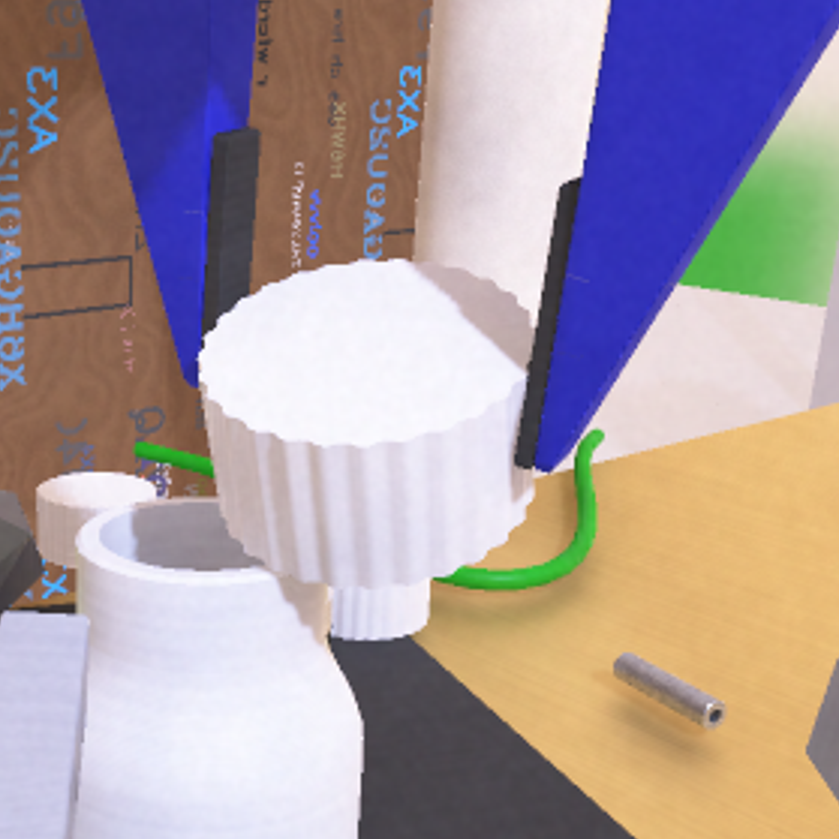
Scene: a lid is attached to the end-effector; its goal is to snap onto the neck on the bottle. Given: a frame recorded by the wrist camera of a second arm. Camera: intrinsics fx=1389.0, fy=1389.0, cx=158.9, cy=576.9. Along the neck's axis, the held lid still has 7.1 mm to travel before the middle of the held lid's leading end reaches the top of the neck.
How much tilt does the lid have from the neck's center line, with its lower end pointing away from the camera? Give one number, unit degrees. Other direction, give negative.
21
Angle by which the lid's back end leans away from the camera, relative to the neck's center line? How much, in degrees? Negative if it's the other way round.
-21
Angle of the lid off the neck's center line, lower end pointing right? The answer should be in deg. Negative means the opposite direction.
7
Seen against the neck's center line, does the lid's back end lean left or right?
Left
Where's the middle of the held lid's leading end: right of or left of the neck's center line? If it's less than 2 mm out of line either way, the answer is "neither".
Right
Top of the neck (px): [202, 534]
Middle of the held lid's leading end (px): [373, 484]
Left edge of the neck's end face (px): [81, 529]
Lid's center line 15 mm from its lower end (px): [366, 379]
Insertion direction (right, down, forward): [0.00, 0.93, 0.36]
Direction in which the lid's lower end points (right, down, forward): [0.15, 0.74, 0.65]
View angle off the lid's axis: 52°
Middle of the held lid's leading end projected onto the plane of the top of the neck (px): [370, 541]
